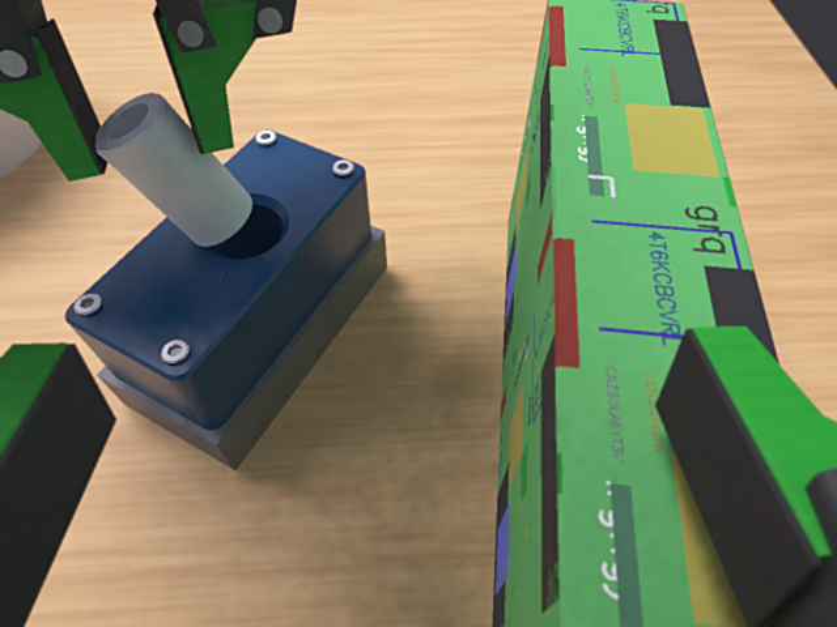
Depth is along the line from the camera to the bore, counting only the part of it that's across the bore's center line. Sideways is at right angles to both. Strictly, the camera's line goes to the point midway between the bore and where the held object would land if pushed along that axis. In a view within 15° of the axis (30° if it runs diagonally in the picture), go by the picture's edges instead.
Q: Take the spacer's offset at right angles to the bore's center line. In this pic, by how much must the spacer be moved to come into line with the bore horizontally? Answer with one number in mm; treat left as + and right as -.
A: -4 mm
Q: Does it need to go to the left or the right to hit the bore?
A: right
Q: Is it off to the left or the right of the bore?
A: left
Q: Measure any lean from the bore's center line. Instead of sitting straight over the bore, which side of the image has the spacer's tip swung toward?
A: Right
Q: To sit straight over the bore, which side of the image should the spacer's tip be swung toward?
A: Left
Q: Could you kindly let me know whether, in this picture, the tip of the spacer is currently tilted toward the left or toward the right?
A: The tip is tilted toward the right.
